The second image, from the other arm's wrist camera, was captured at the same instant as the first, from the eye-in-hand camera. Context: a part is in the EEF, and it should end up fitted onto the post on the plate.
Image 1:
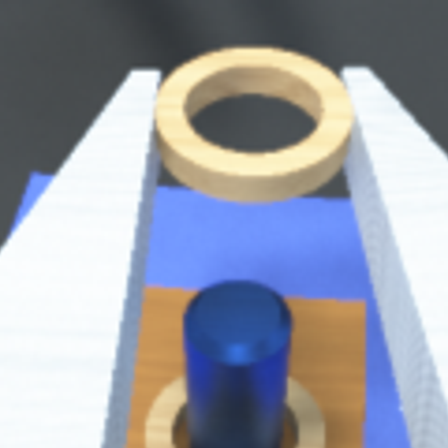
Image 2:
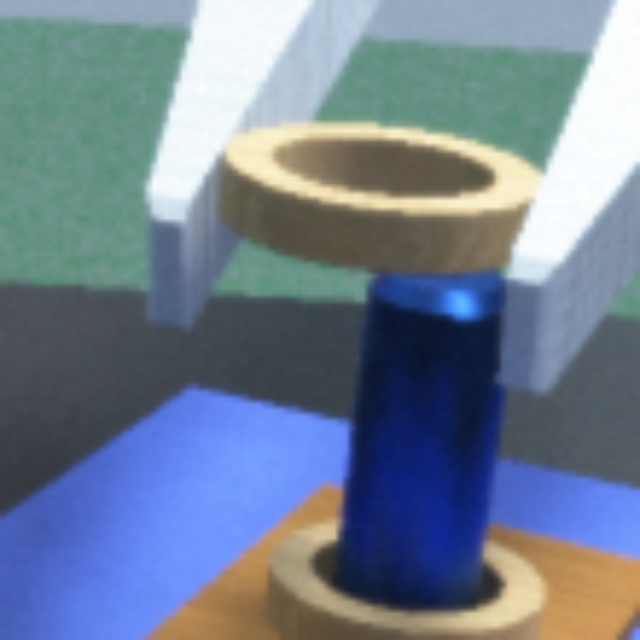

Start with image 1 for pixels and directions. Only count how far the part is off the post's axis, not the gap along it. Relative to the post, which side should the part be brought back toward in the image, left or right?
Left

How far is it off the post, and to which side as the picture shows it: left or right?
1.5 mm to the right

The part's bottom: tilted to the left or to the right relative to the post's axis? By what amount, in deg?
0°

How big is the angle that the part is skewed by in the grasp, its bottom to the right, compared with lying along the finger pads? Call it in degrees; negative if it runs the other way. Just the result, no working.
0

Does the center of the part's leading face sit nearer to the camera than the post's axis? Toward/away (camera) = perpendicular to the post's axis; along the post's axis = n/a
No

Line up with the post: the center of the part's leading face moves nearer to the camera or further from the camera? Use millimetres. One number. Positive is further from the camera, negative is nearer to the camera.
-23.7
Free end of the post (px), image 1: (237, 312)
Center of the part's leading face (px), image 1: (253, 136)
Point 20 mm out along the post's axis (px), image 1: (239, 209)
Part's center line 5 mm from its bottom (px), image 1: (253, 110)
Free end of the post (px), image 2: (445, 274)
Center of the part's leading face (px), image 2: (376, 227)
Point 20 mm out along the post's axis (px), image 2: (472, 69)
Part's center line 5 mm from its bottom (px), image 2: (383, 171)
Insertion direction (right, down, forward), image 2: [-0.07, 0.94, 0.34]
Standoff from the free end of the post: 10.2 mm
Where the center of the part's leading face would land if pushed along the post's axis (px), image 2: (363, 339)
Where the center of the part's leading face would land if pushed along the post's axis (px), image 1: (251, 187)
